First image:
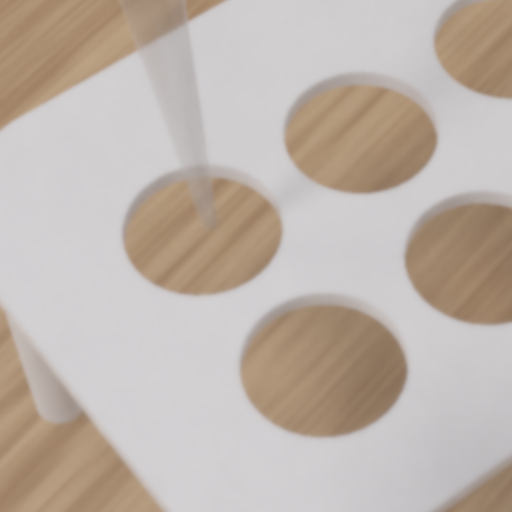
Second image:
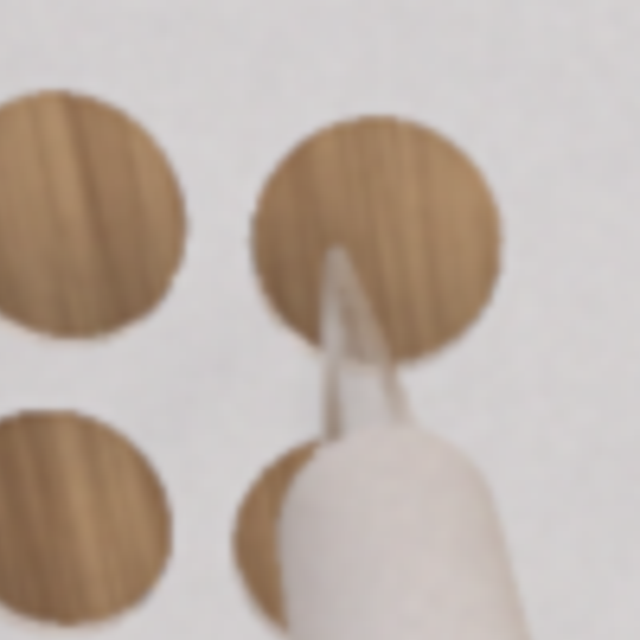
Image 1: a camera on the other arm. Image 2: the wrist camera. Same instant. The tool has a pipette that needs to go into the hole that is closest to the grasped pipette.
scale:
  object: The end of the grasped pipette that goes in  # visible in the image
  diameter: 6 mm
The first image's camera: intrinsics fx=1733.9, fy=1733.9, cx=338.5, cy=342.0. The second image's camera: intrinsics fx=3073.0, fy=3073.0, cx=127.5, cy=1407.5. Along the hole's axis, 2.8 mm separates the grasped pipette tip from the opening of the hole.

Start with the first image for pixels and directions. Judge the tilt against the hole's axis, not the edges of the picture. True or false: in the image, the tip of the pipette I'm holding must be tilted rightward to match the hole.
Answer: False
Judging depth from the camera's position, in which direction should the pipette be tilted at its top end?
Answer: Toward the camera's position
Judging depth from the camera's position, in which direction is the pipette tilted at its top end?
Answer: Away from the camera's position
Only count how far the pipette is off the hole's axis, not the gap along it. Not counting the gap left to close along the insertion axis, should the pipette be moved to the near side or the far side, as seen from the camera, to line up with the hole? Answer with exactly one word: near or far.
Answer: far
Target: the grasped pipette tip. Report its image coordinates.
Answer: (210,224)
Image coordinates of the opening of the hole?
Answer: (202,228)
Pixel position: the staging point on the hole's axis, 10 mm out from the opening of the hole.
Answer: (192,153)
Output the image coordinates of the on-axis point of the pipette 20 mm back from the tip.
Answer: (162,36)
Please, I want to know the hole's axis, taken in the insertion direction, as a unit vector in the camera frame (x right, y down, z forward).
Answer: [0.02, 0.53, 0.85]
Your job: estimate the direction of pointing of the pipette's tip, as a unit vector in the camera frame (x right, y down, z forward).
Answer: [0.11, 0.62, 0.78]
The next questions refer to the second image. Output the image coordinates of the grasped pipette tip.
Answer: (336,258)
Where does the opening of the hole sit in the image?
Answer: (375,249)
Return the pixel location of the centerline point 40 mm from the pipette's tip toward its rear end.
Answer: (394,569)
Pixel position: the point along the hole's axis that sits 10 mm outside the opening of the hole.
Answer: (359,313)
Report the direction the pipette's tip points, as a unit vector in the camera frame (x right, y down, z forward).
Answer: [-0.01, -0.61, 0.79]
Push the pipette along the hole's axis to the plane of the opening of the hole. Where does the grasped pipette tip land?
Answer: (341,241)
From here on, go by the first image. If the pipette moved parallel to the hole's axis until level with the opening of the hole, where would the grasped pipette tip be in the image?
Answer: (212,244)
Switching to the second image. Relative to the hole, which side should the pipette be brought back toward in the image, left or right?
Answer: Right
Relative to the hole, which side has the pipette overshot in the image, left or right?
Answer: Left
